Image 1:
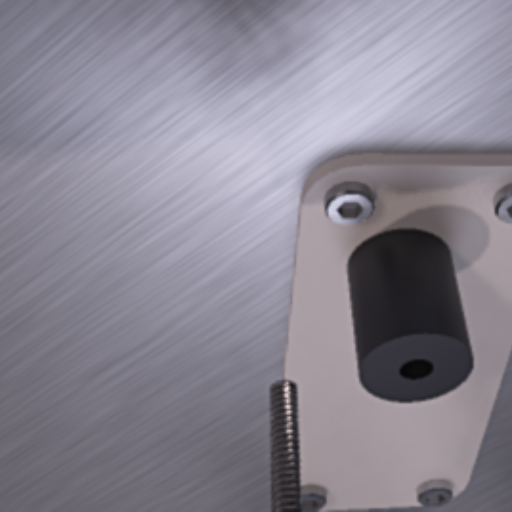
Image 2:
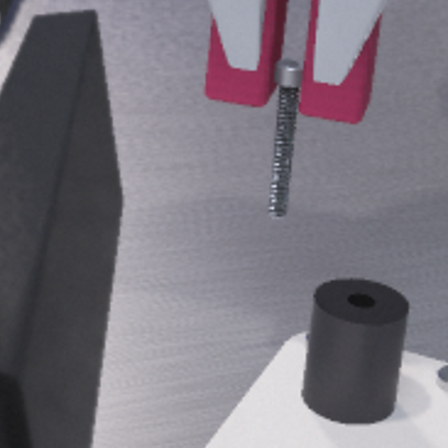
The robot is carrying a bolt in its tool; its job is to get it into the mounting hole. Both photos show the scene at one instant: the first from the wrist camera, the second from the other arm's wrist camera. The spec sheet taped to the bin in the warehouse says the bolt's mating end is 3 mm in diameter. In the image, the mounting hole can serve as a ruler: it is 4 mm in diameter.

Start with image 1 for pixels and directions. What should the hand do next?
Shift the bolt 14.5 mm right and 9.3 mm away from the camera. Then push it straight in.
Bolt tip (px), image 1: (283, 386)
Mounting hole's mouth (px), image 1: (416, 369)
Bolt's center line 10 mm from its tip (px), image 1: (285, 479)
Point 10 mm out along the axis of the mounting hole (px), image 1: (429, 450)
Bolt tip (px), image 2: (276, 214)
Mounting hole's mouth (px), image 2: (361, 300)
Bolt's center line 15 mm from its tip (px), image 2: (286, 118)
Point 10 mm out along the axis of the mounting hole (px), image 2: (370, 235)
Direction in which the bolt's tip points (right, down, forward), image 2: [-0.09, 0.96, 0.25]
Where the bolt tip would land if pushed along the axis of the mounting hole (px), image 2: (272, 253)
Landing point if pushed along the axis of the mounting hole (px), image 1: (281, 335)
